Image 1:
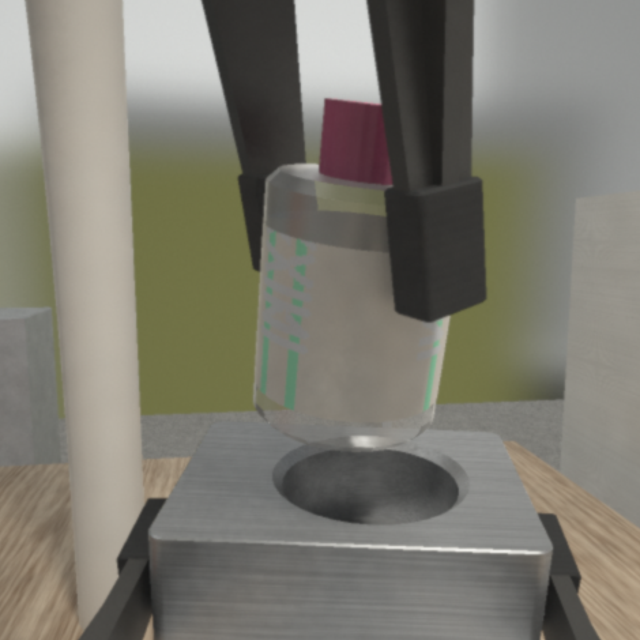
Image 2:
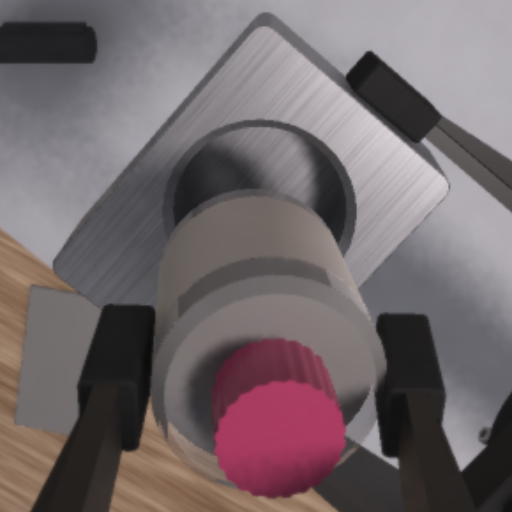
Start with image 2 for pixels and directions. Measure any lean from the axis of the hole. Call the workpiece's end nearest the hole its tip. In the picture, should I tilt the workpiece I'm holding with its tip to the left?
No
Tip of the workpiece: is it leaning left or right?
Left.
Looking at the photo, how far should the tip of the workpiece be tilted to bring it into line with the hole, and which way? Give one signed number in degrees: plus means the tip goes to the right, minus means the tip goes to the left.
6°
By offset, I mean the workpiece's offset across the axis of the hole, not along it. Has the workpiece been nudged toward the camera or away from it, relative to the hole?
Away from it
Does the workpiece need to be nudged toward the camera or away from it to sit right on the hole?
Toward it
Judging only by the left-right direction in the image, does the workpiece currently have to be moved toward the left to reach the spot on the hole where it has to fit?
No
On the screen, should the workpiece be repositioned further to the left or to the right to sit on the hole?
It should be repositioned further to the right.
